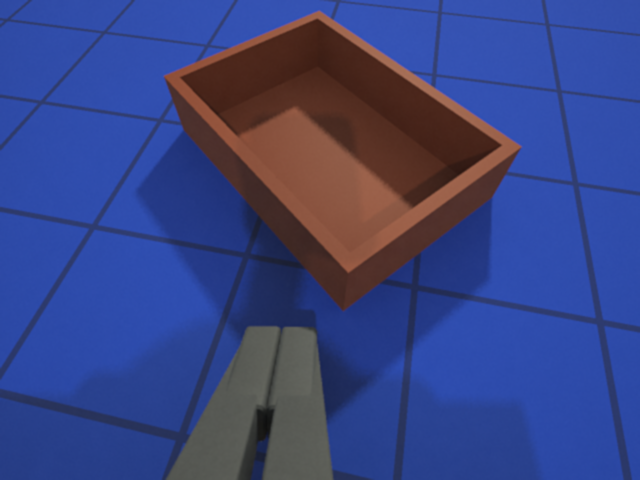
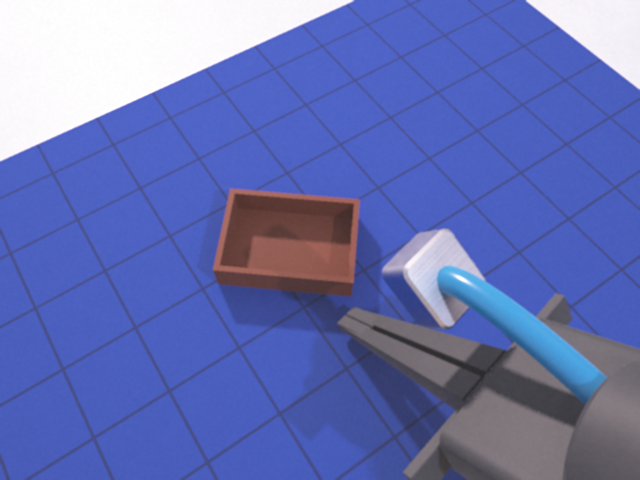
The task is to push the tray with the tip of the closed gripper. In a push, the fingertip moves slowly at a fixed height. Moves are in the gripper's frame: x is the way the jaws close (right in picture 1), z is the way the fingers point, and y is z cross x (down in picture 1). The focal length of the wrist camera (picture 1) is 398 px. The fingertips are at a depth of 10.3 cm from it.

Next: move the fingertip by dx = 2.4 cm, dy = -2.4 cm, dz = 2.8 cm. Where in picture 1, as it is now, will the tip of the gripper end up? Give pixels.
(366, 223)

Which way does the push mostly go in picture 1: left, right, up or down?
up

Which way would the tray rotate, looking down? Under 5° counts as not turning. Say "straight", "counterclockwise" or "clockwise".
counterclockwise

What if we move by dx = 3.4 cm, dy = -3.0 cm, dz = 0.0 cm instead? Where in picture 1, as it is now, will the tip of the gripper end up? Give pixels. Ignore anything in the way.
(422, 228)

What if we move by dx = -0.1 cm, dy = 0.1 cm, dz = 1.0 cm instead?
(281, 324)
